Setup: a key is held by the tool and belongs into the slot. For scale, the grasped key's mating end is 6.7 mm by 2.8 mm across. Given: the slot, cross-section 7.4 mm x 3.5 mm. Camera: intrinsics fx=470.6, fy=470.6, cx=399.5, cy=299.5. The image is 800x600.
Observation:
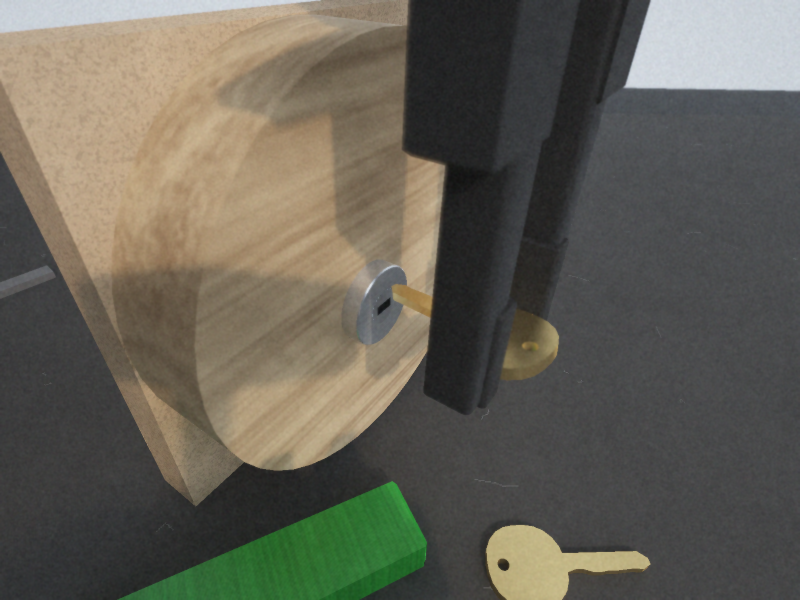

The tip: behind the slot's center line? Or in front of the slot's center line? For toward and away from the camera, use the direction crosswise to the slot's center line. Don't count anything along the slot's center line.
In front

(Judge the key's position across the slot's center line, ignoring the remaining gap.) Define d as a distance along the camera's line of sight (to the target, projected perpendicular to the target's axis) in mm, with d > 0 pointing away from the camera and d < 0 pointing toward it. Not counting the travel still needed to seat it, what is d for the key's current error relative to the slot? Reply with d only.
-5

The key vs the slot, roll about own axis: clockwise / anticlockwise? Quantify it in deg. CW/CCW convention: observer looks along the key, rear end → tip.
2° clockwise

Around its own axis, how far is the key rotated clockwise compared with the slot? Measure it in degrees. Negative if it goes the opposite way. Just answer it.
2

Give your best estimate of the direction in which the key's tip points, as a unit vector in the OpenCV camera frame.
[-0.70, -0.34, 0.62]

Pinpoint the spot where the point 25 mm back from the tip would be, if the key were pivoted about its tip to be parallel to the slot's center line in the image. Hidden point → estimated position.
(462, 317)

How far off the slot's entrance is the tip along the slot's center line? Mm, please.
3 mm

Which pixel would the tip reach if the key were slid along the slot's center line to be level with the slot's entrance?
(385, 285)

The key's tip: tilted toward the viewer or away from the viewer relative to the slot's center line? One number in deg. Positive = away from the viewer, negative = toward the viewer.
13

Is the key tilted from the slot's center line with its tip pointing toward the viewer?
No

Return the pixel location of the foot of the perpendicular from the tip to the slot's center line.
(392, 310)
